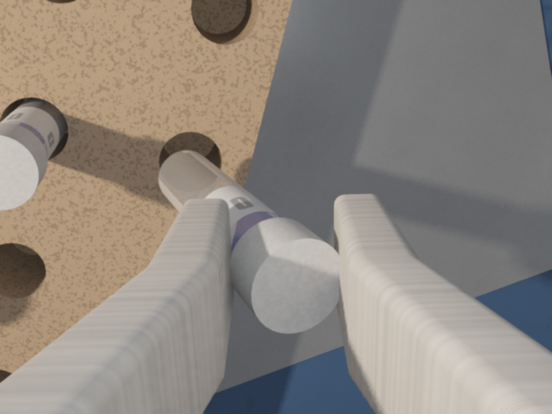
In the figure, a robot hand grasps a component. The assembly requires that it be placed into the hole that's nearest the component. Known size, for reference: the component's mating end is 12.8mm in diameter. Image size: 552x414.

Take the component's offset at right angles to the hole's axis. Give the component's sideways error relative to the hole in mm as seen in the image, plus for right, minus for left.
-2 mm
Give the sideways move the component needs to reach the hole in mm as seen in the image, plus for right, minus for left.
+2 mm
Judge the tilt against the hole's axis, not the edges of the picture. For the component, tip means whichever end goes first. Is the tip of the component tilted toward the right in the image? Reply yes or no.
no
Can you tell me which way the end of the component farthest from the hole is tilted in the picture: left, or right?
Right
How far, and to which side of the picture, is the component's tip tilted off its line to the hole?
15° to the left
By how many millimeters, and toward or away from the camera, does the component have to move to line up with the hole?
1 mm away from the camera.
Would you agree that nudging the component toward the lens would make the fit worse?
Yes
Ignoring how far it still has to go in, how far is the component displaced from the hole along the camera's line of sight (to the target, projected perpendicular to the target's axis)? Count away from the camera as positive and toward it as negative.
-1 mm
